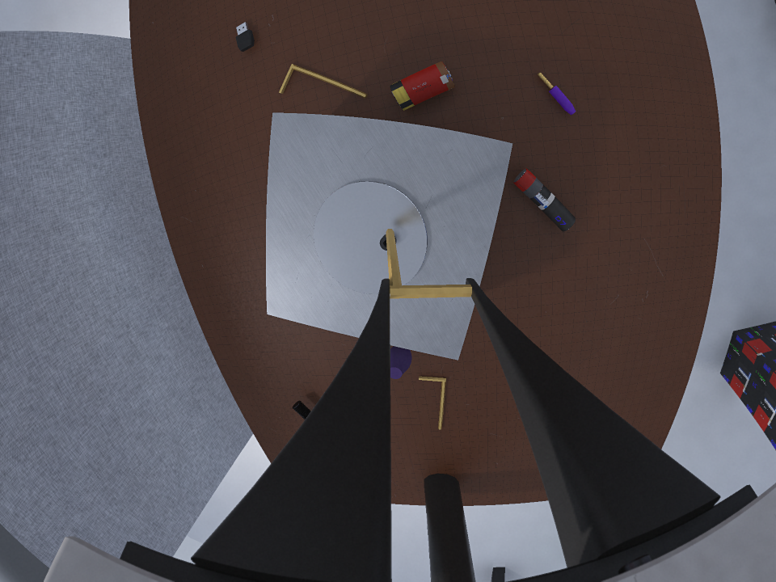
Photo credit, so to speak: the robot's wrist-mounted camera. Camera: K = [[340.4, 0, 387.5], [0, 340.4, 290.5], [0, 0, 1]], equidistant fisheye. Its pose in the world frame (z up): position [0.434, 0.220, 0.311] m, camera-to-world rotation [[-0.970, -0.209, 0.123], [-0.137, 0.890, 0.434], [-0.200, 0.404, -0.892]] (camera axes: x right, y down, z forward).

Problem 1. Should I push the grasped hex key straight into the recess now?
Not yet. Swing the grasped hex key's rear end 13.0 degrees left, pivoting on its tip. Turn it 8.5 degrees clockwise, as seen from its rear end. Move the grasped hex key 2.8 mm left and 9.2 mm down in the image. Then push it straight in.
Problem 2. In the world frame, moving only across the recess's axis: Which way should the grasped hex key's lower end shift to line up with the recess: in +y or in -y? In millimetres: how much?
+y, 9.5 mm
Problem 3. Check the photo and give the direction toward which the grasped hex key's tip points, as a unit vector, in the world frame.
[0.23, 0.00, -0.97]
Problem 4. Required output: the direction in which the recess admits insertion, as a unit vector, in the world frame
[0.00, 0.00, -1.00]
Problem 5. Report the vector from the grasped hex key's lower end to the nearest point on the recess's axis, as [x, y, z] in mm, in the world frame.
[1.5, 9.5, 0.0]
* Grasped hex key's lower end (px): x=389, y=231
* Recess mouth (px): x=387, y=243
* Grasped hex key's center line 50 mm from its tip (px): x=393, y=260
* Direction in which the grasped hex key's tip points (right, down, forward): [-0.02, -0.44, 0.90]
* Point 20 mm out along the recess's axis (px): x=380, y=253
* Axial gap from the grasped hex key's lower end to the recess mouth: 5.1 mm
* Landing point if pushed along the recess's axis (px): x=391, y=229
